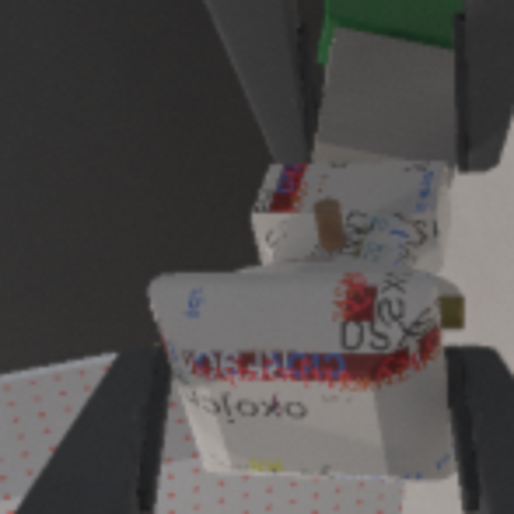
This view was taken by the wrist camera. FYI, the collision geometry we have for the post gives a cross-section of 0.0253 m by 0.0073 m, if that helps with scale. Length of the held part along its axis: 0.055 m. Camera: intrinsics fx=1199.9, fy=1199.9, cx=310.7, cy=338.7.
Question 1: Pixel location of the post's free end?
(382, 172)
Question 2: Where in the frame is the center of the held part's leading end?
(360, 192)
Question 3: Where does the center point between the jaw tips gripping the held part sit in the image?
(308, 355)
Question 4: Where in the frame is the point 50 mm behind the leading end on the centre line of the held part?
(304, 396)
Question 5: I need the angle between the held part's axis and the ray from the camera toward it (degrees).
37°
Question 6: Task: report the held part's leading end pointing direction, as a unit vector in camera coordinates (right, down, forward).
[0.19, -0.68, 0.71]
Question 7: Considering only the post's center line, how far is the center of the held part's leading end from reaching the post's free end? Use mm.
8.5 mm
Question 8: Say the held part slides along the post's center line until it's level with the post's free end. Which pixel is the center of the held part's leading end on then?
(364, 162)
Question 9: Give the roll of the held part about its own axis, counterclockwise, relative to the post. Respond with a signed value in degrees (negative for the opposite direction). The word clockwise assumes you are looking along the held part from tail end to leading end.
+20
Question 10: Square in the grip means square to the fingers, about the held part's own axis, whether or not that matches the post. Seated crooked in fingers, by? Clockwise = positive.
-9°
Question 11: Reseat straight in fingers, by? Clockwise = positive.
+9°
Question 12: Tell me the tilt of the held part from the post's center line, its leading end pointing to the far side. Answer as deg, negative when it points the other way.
+2
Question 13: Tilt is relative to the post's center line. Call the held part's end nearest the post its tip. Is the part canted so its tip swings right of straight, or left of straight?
Right
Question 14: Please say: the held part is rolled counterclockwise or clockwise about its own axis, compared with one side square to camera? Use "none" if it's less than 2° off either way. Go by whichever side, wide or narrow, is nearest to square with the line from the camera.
counterclockwise
